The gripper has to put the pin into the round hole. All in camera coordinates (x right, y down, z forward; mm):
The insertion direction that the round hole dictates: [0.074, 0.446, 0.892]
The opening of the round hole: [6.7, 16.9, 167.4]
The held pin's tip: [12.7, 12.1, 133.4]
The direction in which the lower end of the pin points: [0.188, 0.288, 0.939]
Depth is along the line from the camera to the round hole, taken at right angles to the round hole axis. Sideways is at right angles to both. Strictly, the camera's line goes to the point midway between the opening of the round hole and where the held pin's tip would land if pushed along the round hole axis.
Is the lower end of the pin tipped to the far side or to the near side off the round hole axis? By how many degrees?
9° to the far side
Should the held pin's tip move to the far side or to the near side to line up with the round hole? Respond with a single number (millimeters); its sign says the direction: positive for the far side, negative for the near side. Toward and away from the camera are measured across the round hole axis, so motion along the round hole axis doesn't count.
+11.0
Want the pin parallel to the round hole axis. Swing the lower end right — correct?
no
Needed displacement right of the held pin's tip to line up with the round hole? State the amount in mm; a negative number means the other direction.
-8.2
